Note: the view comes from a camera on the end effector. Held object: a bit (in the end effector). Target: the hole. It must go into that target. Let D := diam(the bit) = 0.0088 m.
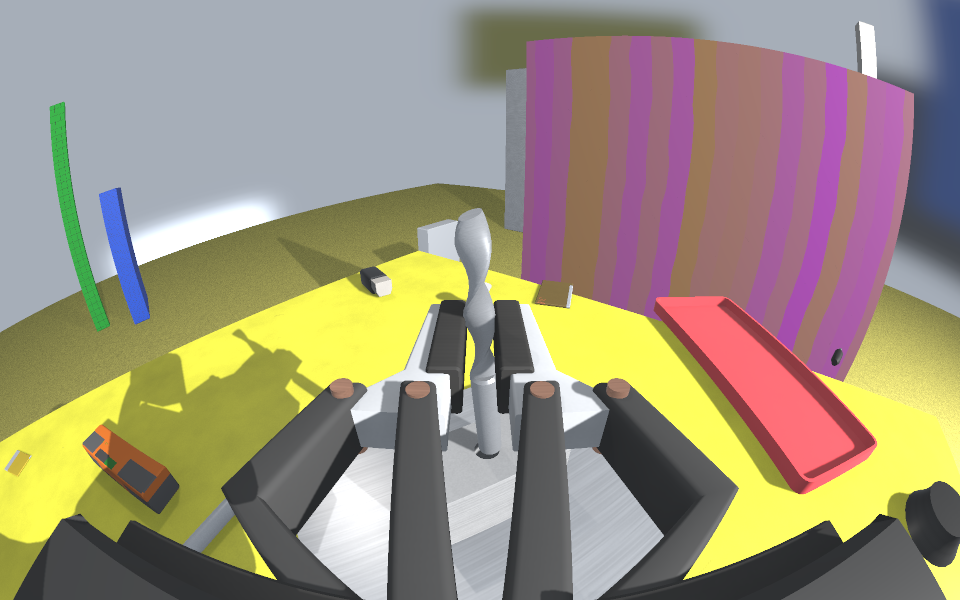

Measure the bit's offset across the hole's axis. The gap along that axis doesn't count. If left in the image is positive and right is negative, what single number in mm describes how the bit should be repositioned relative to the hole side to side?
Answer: +1.2 mm
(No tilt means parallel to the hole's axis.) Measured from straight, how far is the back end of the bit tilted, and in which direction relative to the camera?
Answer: 8°, toward the camera
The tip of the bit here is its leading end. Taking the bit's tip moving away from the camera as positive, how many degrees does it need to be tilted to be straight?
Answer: -8°
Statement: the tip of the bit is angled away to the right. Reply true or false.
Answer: true
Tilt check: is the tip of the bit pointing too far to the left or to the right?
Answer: right
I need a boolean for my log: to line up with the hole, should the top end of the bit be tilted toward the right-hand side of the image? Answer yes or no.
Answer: yes
